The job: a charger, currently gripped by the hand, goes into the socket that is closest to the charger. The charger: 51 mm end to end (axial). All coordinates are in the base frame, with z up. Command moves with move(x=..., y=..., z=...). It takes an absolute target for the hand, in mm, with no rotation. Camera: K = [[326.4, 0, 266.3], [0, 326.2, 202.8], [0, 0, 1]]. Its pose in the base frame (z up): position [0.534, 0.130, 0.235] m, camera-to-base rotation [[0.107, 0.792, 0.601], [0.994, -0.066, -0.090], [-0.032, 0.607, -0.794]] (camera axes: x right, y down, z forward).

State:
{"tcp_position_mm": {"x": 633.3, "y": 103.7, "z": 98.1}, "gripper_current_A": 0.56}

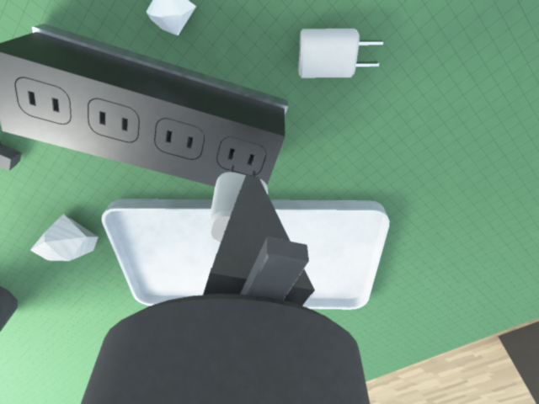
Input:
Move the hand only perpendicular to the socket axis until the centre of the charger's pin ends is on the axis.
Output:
move(x=632.2, y=101.7, z=98.1)

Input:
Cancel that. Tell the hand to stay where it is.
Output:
move(x=633.3, y=103.7, z=98.1)

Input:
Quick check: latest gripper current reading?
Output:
0.56 A
